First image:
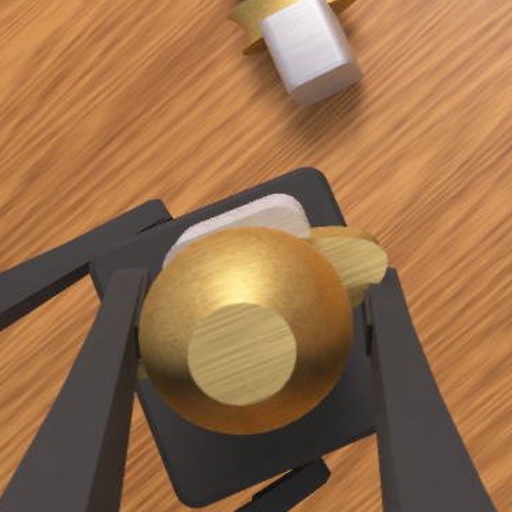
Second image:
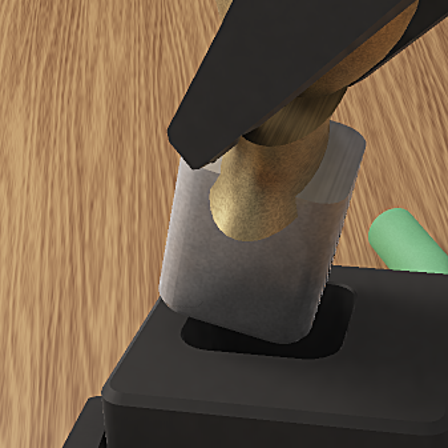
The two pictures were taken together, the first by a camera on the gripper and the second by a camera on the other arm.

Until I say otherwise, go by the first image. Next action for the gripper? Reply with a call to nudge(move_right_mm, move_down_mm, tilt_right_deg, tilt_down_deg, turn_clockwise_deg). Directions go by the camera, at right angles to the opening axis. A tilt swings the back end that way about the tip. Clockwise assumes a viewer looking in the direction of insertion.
nudge(0.7, 4.6, 1, -16, -1)
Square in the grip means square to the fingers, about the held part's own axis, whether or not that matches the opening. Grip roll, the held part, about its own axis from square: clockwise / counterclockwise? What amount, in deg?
counterclockwise, 21°
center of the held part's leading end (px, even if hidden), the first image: [256, 271]
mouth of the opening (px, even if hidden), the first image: [260, 298]
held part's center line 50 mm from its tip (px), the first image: [247, 323]
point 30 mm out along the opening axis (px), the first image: [259, 279]
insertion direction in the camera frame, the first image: [-0.02, 0.19, 0.98]
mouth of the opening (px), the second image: [271, 313]
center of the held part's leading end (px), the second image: [245, 286]
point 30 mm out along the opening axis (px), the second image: [268, 138]
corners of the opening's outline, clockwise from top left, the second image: [215, 272], [359, 284], [336, 360], [174, 346]
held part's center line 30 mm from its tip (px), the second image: [282, 125]
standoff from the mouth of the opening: 4.1 mm
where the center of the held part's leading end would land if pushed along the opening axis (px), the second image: [246, 308]
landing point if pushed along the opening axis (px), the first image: [256, 273]
